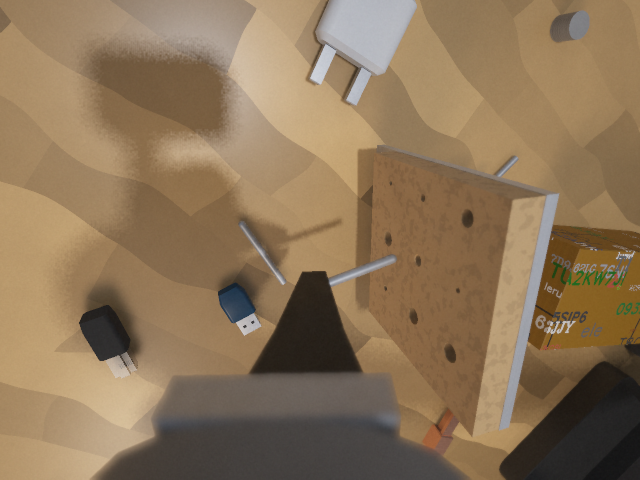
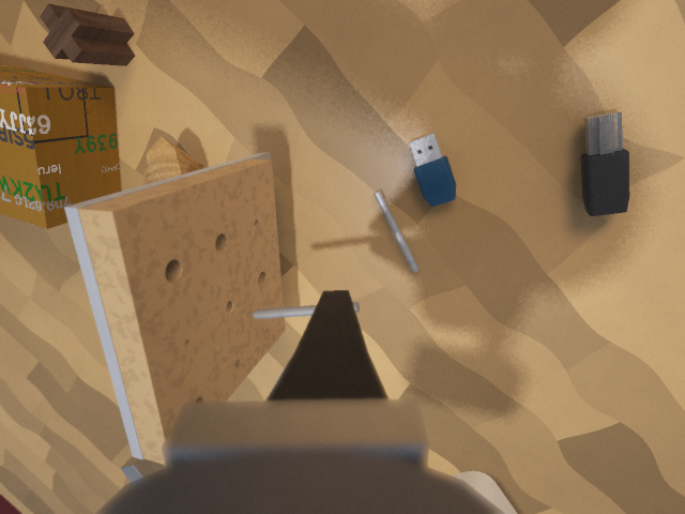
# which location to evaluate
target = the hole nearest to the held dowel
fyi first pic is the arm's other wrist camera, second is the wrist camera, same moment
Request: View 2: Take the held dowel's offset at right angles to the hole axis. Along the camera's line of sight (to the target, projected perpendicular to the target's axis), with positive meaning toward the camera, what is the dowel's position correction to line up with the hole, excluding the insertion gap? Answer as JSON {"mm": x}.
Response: {"mm": 2.5}
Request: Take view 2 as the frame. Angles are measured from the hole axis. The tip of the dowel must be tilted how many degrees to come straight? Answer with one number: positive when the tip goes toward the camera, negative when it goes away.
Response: +7°
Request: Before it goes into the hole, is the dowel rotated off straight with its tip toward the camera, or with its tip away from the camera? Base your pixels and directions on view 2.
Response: It's rotated with its tip away from the camera.
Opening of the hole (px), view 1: [417, 260]
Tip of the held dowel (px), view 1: [396, 257]
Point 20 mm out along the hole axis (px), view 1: [376, 267]
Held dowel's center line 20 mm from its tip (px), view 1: [354, 272]
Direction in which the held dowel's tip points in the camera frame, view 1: [0.93, -0.33, 0.19]
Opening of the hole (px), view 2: [230, 306]
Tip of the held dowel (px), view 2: [253, 314]
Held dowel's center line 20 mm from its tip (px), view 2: [294, 311]
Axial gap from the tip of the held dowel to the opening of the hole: 10.3 mm
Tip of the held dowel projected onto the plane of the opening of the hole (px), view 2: [232, 311]
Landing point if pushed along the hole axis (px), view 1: [416, 253]
